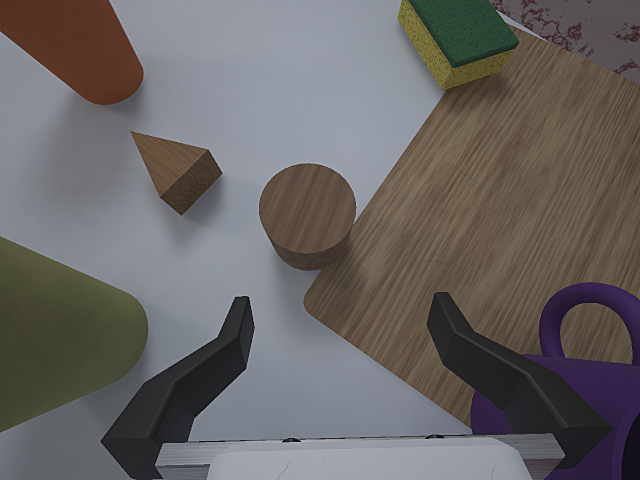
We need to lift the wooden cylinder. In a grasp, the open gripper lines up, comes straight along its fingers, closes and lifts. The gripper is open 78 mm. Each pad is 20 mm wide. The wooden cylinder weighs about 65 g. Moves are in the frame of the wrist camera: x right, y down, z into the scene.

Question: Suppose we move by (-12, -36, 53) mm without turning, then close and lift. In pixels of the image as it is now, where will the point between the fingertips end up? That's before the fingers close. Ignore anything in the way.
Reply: (316, 232)

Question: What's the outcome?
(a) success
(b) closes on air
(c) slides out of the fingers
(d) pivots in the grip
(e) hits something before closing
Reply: a

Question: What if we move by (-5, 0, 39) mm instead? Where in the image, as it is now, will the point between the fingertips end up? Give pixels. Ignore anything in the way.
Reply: (328, 295)

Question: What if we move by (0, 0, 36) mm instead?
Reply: (336, 296)

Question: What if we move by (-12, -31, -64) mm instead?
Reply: (310, 241)

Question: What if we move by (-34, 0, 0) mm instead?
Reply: (264, 311)
